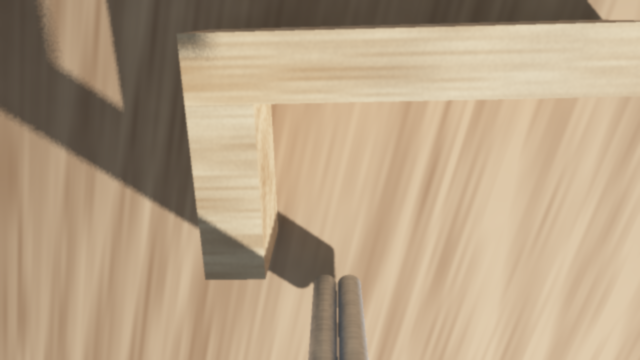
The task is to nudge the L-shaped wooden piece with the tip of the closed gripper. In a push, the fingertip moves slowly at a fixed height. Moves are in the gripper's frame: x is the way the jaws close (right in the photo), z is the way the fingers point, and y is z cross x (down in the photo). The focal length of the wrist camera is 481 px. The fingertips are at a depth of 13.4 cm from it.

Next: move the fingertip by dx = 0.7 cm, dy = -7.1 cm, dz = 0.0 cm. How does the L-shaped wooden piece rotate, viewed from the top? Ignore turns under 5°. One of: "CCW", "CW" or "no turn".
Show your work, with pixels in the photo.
The push goes from [337, 297] to [364, 31].
In the photo, it goes mostly up.
The center of mass is at [357, 96].
The push's line passes through the center of mass.
Pushing up, through the center of mass, slides it with almost no turn.
Answer: no turn
